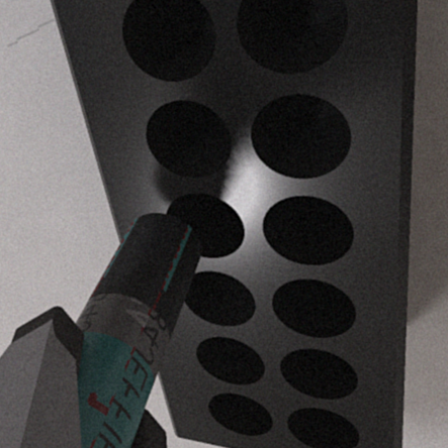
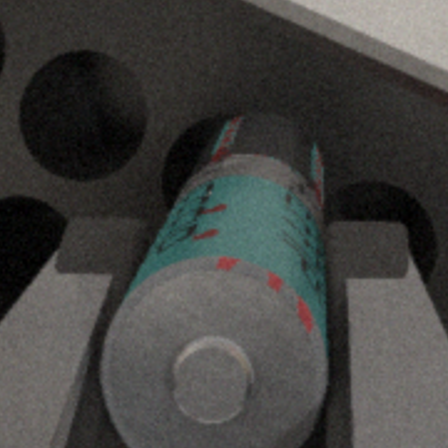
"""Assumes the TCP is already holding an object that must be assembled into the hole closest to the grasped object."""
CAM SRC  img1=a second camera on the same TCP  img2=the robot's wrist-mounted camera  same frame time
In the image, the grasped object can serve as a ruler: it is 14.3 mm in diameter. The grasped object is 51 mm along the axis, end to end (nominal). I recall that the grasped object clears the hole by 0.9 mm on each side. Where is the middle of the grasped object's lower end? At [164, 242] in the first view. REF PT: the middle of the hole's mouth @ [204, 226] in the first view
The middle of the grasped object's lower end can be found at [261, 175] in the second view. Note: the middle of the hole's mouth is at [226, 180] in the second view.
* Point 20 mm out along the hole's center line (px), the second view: [208, 225]
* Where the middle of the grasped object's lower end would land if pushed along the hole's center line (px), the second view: [265, 157]
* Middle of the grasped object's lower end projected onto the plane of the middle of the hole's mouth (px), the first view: [179, 212]
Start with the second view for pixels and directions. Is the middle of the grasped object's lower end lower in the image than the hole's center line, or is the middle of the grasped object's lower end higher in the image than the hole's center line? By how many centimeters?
Higher, 0.28 cm
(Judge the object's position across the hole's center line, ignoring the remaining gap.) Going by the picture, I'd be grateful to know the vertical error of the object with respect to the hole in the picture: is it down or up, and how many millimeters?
Up, 2.8 mm
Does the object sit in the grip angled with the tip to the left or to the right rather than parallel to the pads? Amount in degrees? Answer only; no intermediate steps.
0 deg
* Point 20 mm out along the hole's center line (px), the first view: [174, 297]
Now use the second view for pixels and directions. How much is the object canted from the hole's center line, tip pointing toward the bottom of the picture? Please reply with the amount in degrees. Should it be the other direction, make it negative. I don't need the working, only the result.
-1
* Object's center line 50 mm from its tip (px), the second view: [213, 374]
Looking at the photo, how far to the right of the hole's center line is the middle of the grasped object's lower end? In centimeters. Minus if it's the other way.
0.49
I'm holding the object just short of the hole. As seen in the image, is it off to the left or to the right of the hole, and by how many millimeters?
To the right, 4.9 mm
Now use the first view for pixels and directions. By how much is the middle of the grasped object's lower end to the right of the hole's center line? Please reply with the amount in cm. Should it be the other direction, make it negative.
-0.56
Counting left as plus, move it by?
-5.6 mm
